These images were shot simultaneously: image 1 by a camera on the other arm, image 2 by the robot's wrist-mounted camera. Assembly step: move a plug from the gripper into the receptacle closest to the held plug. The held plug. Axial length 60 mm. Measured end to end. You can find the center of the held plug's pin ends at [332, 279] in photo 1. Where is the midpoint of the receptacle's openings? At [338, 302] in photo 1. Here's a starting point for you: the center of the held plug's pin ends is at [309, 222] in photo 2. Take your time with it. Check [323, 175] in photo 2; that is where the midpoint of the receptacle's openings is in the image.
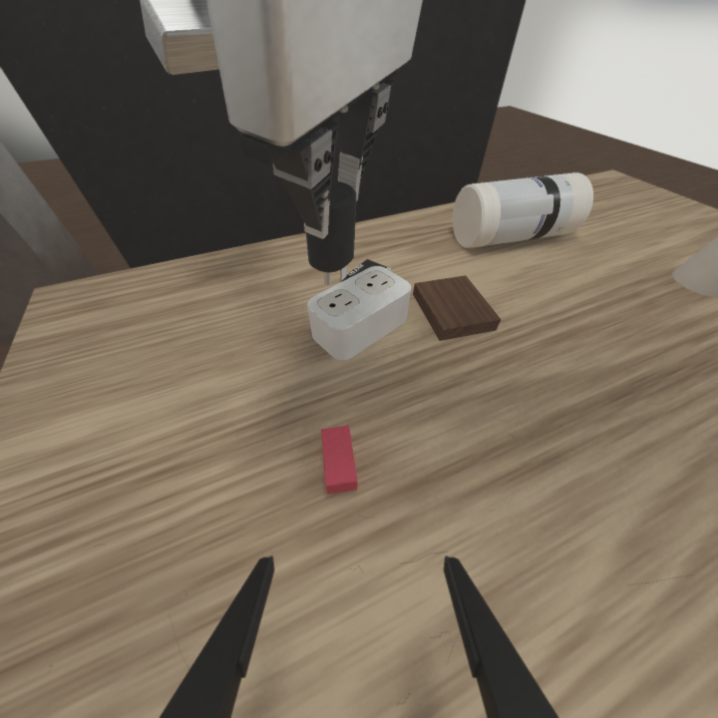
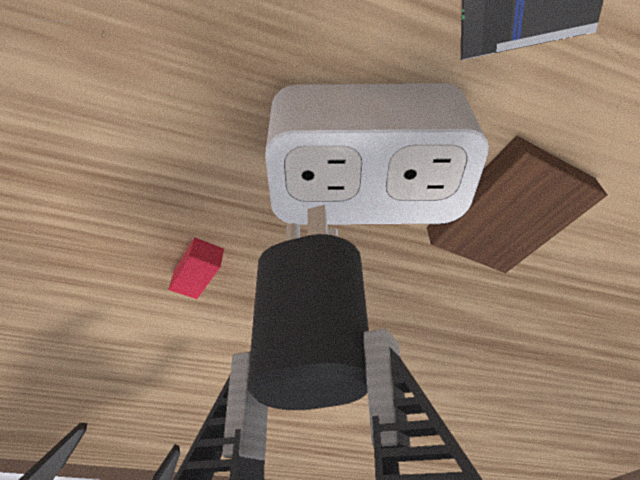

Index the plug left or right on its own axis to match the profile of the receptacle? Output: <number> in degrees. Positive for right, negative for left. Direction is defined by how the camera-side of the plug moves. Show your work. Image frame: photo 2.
Across its tip, its midline runs from [287, 228] to [331, 217]
Matched to the receptacle, that would run from [285, 223] to [332, 222]
So it's rolled about 19° left
So: 19
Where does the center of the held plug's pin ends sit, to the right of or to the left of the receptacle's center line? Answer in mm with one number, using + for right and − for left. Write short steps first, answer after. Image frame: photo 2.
Tip at [309, 222], receptacle at [323, 175]
Gap along the axis ≈ 24.9 mm
Pushed straight in, it lands at [309, 178]
Its miss has a component of 13.6 px left
Scale that way ≈ 2.56 px/mm
Offset = 13.6 / 2.56 = 5.3 mm
So: -5.3
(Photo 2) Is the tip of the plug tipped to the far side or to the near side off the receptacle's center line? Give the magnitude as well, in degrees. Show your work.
If it were straight, the plug would be seen about 44° from end-on
It's seen about 48° from end-on
Its rear end leans 48 - 44 = 4° to the far side, so its tip points to the near side
So: Near side, 4°
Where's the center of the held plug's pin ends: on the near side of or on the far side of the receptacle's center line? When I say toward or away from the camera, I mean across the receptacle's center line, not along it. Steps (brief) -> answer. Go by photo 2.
Photo 2: tip at [309, 222], receptacle at [323, 175]
Photo 1: tip at [332, 279], receptacle at [338, 302]
Let g be the gap along the axis, d the offset away from photo 2's camera, and s the offset to the right in photo 2
s ≈ -5.3 mm
In photo 2 it looks 16.3 mm out along the axis: 0.61 g + 0.79 d + 0.02 s = 16.3
In photo 1 it looks 16.6 mm out along the axis: 0.78 g - 0.51 d + 0.37 s = 16.6
Solving: g = 24.8 mm, d = 1.6 mm
So: Far side
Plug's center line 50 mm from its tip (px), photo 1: [330, 209]
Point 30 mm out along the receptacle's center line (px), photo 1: [336, 269]
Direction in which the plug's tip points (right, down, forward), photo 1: [-0.05, 0.62, 0.78]
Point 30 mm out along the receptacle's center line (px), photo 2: [324, 230]
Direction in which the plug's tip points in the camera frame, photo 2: [-0.02, -0.77, 0.64]
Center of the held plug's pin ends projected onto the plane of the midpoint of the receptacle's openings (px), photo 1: [334, 306]
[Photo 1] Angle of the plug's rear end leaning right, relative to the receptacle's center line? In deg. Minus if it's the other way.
3
